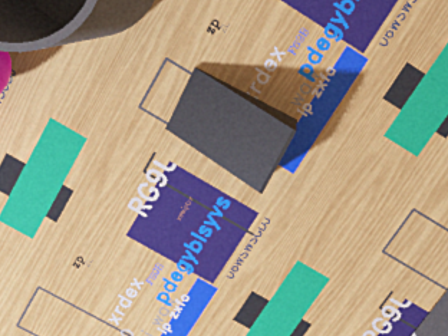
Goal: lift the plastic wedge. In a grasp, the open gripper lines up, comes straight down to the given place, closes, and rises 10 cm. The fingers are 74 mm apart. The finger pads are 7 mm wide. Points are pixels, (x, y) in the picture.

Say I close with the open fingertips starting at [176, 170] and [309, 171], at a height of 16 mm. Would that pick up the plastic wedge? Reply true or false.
false
